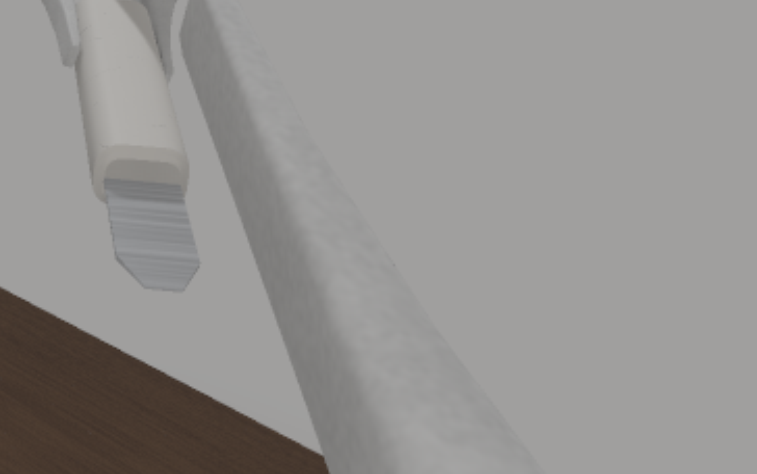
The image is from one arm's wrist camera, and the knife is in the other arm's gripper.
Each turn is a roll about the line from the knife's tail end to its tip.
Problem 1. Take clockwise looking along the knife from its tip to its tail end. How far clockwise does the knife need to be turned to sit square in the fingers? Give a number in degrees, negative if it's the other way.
13
